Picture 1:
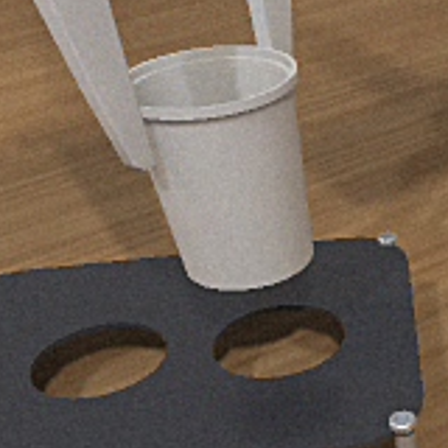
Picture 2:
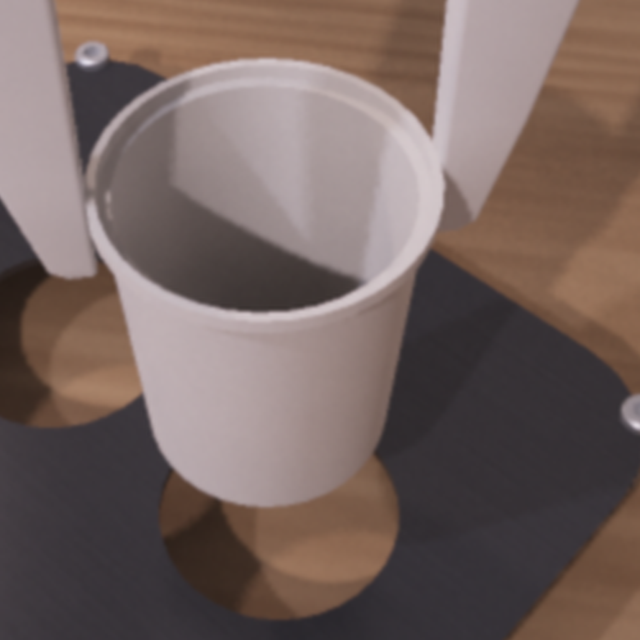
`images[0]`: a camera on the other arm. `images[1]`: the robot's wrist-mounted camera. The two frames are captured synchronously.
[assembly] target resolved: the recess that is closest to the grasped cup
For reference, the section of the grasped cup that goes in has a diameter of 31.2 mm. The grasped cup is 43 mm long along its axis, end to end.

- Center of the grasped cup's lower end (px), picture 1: (250, 257)
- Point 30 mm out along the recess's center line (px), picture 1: (253, 233)
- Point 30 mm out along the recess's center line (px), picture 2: (278, 387)
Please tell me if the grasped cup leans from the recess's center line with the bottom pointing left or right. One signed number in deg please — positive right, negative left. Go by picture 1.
0
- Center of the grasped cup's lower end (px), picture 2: (268, 403)
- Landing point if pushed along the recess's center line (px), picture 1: (270, 339)
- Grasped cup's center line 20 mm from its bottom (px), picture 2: (266, 310)
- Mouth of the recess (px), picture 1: (278, 339)
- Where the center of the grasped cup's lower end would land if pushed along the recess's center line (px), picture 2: (269, 496)
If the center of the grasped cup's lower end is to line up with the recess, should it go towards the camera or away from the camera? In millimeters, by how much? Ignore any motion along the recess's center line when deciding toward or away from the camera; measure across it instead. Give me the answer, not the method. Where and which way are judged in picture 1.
Towards, 0.9 mm
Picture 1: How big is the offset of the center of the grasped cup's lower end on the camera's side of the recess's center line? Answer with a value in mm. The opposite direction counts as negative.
-0.9
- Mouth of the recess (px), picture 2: (279, 507)
